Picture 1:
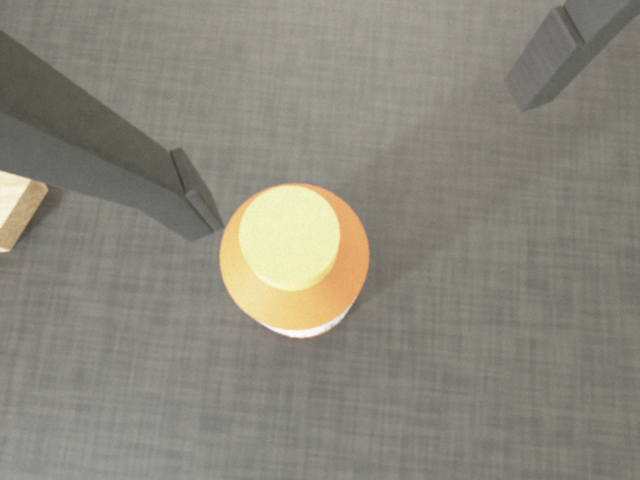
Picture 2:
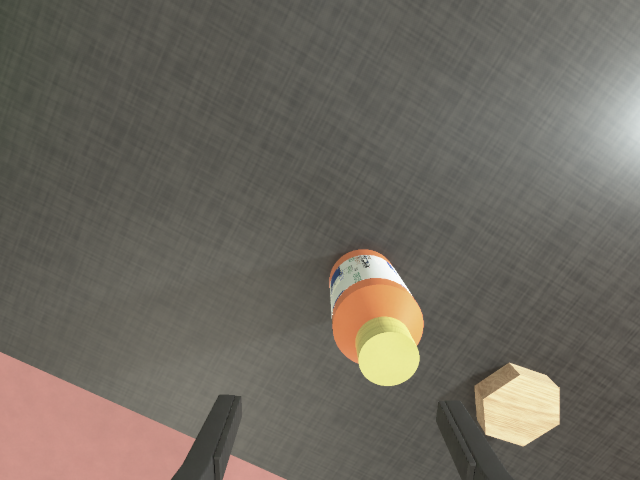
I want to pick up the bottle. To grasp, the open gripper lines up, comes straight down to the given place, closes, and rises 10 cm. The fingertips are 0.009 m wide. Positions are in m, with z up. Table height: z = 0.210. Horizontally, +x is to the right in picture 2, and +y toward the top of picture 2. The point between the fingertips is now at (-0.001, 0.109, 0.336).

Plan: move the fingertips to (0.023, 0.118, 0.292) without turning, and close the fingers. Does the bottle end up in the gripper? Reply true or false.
true
